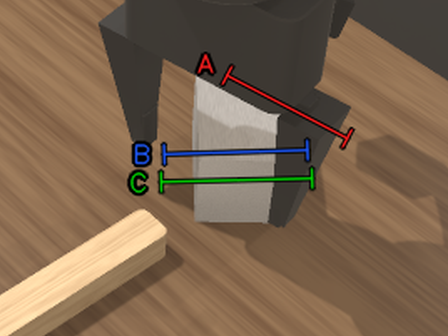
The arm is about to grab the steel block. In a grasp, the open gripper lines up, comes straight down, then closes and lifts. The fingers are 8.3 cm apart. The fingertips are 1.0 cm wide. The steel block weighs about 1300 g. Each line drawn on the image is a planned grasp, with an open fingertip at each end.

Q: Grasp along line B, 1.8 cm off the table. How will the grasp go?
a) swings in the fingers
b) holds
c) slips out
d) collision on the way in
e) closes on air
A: b
